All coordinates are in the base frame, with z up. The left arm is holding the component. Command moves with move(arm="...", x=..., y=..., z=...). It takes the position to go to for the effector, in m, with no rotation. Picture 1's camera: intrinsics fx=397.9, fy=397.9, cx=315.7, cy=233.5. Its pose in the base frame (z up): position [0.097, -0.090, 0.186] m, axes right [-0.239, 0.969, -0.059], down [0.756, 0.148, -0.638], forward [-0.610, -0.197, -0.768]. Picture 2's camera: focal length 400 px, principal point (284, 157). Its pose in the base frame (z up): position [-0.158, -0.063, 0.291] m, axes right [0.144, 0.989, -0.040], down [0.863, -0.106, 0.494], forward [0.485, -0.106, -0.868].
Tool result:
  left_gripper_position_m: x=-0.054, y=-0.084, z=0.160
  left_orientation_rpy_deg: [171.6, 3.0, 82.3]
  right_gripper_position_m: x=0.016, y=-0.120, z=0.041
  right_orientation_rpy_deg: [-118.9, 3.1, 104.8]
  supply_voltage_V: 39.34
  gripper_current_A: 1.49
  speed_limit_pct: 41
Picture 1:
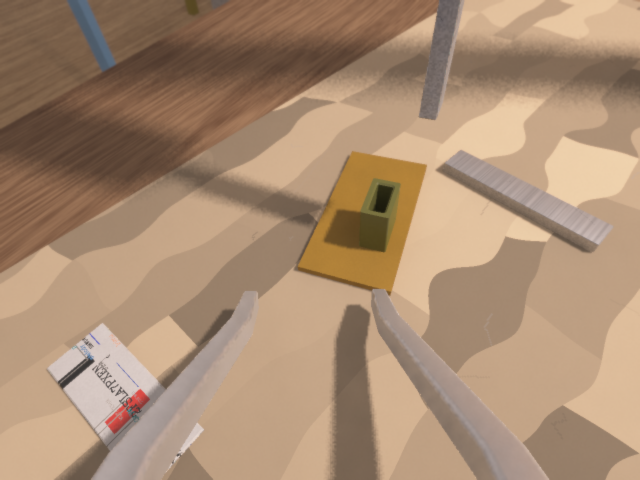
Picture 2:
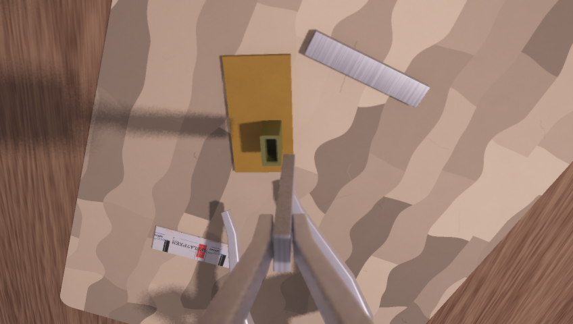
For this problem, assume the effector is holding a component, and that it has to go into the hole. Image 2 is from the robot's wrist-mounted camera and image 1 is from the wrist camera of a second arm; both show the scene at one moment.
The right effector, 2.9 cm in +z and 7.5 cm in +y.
move(arm="right", x=0.016, y=-0.045, z=0.070)
